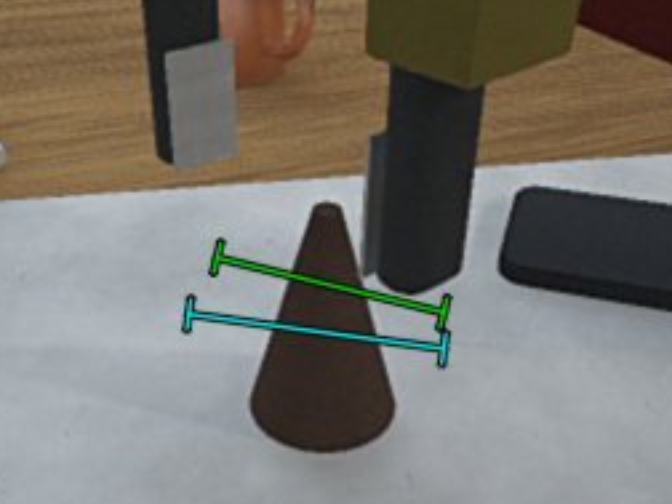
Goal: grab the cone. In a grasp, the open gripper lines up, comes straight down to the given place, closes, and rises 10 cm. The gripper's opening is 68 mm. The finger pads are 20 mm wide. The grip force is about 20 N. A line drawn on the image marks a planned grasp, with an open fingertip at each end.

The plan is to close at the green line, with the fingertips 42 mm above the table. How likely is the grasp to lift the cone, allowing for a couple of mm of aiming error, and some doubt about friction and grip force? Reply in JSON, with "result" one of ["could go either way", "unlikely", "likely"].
{"result": "likely"}
